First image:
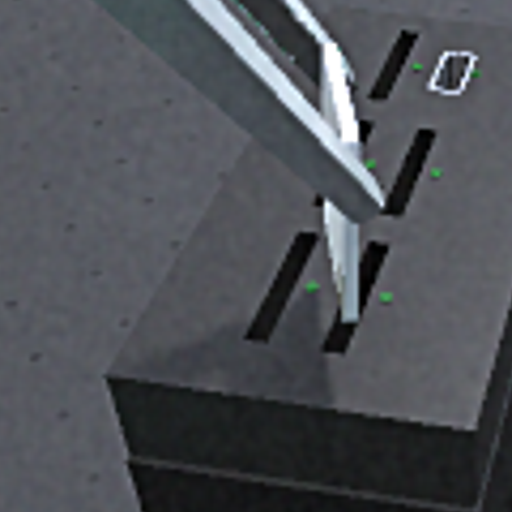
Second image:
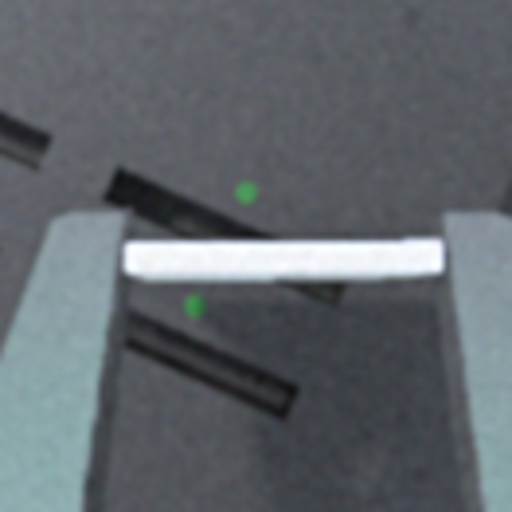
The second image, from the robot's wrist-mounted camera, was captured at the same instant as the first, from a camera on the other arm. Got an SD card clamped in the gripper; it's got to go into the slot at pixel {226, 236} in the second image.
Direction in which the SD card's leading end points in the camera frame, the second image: [-0.03, 0.14, 0.99]

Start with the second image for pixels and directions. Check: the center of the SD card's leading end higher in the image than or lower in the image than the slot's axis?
Lower

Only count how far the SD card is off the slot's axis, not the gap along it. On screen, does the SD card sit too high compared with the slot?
No
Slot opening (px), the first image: (357, 294)
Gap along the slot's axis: 10.4 mm
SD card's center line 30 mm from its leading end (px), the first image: (339, 102)
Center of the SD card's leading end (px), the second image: (274, 267)
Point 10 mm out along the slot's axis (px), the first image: (352, 248)
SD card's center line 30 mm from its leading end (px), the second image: (284, 258)
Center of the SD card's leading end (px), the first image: (340, 267)
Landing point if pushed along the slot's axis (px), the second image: (270, 261)
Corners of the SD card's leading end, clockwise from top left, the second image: (146, 256), (401, 255), (401, 278), (146, 279)

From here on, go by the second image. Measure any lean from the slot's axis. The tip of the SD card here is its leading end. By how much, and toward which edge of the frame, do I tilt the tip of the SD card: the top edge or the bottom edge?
4.7° toward the top edge

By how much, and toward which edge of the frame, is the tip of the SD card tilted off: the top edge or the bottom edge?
4.7° toward the bottom edge
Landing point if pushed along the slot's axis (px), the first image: (345, 316)
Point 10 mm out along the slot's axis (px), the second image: (227, 241)

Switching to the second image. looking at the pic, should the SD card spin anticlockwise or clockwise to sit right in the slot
clockwise

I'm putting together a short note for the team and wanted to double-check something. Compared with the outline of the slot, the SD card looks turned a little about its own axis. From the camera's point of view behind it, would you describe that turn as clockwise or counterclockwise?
Counterclockwise

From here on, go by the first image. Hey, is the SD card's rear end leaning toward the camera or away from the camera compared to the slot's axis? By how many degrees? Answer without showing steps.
Away, 0.7°

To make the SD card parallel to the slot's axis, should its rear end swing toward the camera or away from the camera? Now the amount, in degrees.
Toward, 0.7°
